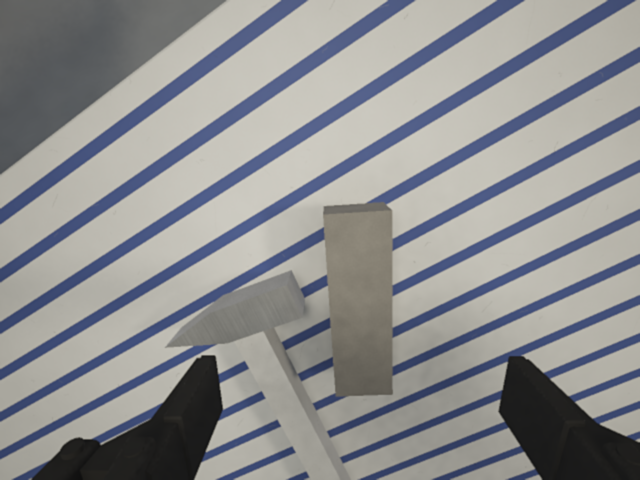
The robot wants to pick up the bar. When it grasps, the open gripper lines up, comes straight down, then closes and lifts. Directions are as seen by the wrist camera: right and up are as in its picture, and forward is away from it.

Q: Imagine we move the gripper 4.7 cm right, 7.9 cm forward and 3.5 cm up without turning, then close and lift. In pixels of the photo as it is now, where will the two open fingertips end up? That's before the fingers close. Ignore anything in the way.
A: [336, 266] and [499, 265]

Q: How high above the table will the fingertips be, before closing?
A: 1.6 cm

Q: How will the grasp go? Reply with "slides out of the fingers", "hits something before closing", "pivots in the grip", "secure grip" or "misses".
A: hits something before closing

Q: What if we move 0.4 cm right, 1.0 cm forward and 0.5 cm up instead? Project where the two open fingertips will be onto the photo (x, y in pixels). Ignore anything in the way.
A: [240, 356] and [497, 357]

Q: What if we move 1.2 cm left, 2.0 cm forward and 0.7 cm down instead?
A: [206, 376] and [443, 377]

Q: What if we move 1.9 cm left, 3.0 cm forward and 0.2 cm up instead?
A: [201, 347] and [420, 348]

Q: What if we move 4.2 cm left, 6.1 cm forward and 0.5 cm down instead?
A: [182, 339] and [360, 339]
